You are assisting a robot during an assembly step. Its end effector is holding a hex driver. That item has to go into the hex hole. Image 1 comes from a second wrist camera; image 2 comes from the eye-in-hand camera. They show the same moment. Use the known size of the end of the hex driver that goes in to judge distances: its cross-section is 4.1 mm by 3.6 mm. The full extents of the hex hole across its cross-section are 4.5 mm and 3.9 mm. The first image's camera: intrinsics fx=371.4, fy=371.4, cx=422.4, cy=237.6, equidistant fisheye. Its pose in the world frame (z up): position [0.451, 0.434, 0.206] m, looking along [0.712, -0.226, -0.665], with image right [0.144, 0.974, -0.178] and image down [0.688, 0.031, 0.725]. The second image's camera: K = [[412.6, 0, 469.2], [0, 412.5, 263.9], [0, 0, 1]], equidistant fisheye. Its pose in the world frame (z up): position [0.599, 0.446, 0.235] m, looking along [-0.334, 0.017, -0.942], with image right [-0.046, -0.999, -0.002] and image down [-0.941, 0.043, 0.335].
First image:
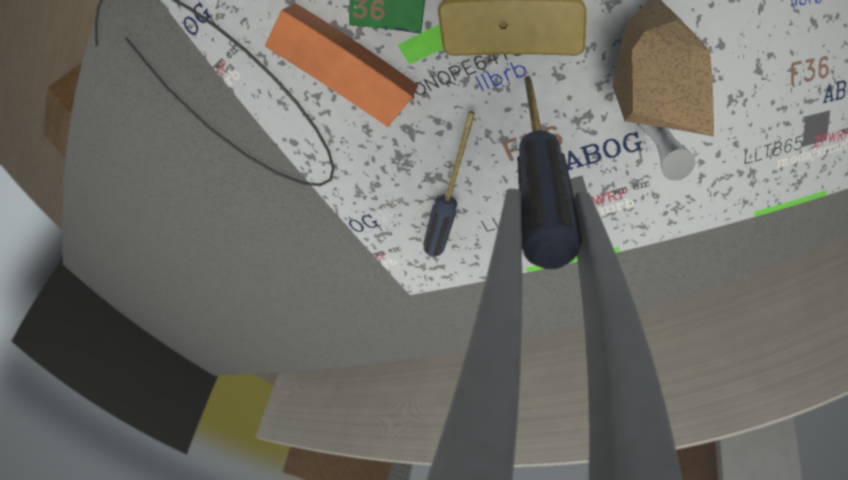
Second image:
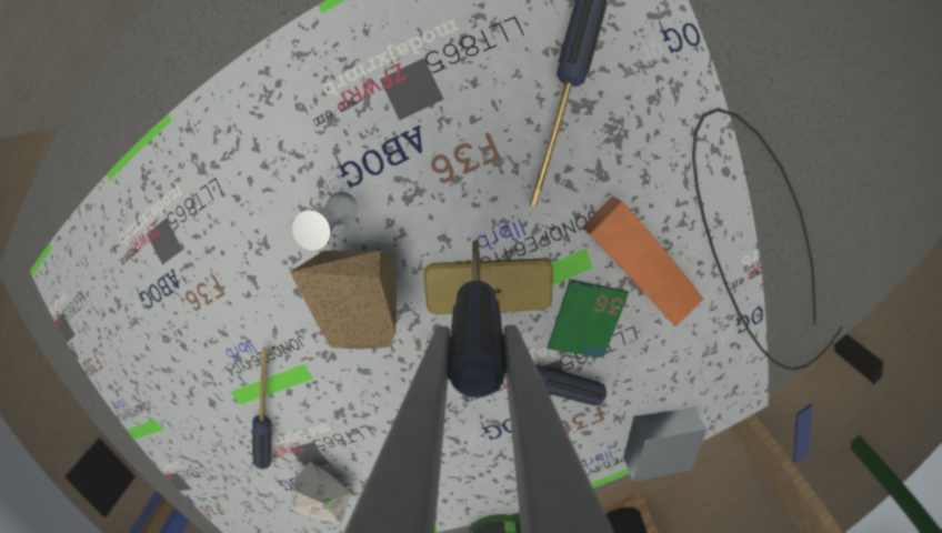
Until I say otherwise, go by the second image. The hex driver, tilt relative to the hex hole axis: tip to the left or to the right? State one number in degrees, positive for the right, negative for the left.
1
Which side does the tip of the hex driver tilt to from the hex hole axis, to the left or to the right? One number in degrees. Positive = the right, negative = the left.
1
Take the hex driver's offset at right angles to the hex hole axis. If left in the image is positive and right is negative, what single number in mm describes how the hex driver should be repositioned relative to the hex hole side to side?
-9.9 mm
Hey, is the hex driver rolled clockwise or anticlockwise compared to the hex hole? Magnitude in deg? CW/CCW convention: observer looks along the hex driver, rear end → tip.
Hard to tell from this view: somewhere between 19° clockwise and 14° anticlockwise. A closer look or another angle would help.
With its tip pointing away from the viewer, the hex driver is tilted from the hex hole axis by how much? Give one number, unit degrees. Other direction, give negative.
-1
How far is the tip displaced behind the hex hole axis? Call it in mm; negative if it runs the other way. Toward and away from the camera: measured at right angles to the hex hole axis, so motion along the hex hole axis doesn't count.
-31.7
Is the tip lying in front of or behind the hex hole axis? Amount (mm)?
31.7 mm in front
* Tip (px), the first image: [527, 78]
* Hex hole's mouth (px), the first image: [503, 25]
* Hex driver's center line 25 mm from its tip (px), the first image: [531, 96]
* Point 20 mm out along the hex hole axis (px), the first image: [503, 35]
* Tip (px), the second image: [475, 242]
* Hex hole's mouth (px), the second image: [497, 290]
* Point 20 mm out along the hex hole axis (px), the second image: [500, 304]
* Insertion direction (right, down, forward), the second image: [0.00, -0.33, 0.94]
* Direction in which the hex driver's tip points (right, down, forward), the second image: [0.01, -0.35, 0.94]
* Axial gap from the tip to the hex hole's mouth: 1.1 mm
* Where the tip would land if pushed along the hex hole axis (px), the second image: [475, 242]
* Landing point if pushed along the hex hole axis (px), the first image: [527, 78]
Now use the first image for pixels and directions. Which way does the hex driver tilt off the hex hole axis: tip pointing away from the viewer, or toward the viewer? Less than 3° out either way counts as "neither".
neither
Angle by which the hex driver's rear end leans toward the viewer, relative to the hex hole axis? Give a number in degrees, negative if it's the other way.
1
